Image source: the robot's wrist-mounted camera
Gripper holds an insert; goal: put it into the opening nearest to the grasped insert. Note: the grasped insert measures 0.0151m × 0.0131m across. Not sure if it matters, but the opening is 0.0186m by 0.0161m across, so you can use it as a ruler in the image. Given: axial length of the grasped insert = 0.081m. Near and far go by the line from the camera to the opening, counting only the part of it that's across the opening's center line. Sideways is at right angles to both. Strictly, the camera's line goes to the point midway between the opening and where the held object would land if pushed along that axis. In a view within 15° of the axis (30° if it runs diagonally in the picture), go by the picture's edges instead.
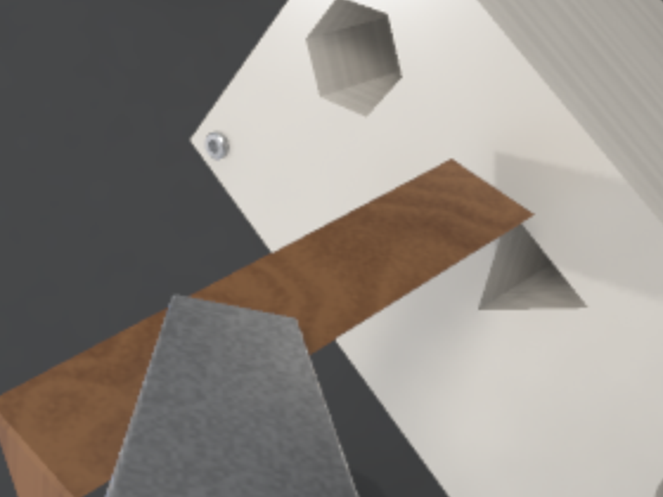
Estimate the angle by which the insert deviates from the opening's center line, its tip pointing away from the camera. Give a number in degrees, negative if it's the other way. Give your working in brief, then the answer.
If it were straight, the insert would be seen about 34° from end-on
It's seen about 41° from end-on
Its back end leans 41 - 34 = 7° further from the camera, so its tip points nearer to the camera
So: -7
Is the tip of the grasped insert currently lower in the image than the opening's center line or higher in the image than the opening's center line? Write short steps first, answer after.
Tip at (484, 207), opening at (523, 276)
Gap along the axis ≈ 4.6 mm
Pushed straight in, it lands at (500, 199)
Its miss has a component of 77.8 px toward the top of the picture
Scale that way ≈ 6.66 px/mm
Offset = 77.8 / 6.66 = 11.7 mm
So: higher
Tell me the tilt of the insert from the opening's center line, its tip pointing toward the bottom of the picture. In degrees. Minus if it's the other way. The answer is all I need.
-1
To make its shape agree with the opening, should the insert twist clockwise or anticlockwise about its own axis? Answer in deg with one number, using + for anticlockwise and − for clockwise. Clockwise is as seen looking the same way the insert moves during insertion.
-21
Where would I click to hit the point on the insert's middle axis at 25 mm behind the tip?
(374, 272)
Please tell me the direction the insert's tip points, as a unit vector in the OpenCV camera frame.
[0.74, -0.40, 0.54]
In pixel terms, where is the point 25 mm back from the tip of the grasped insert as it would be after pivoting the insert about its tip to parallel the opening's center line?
(385, 260)
